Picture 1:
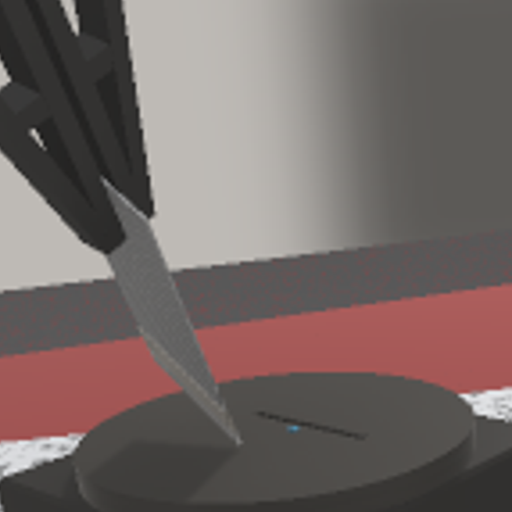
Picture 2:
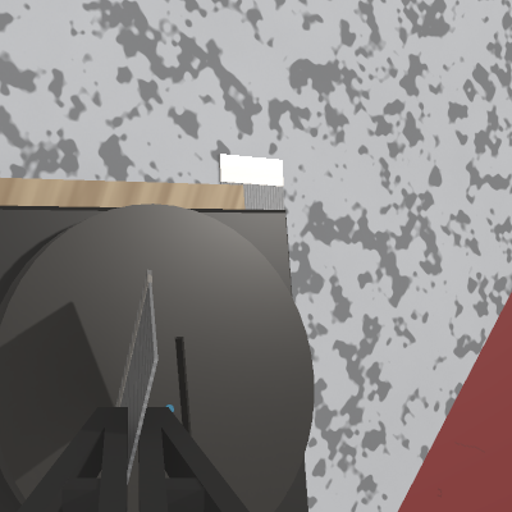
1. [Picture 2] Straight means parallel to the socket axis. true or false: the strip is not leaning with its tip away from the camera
false
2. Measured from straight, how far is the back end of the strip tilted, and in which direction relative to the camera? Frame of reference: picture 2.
28.9°, toward the camera
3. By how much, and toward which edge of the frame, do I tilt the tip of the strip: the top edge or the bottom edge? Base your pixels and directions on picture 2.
19.2° toward the bottom edge
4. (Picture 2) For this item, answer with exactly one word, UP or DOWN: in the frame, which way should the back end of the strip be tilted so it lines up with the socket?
UP
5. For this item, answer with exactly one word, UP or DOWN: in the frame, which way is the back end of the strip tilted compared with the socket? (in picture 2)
DOWN
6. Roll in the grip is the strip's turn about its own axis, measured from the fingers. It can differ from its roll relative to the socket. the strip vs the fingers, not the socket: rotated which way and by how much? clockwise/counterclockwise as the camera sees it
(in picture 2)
clockwise, 12.5°
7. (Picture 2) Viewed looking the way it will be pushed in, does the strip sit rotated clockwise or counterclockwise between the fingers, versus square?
clockwise
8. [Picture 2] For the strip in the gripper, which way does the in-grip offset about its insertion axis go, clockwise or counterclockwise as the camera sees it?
clockwise
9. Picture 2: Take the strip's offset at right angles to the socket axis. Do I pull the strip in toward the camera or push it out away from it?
Push it out away from the camera, 14.2 mm.
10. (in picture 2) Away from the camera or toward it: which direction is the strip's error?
Toward the camera.
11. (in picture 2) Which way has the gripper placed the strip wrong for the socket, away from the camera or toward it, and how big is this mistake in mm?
Toward the camera, 14.2 mm.
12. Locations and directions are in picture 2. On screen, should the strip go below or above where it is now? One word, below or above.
below
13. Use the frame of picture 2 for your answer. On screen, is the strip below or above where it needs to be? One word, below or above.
above
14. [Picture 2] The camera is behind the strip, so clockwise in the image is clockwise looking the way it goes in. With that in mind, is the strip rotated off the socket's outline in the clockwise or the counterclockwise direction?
It's rotated off in the clockwise direction.
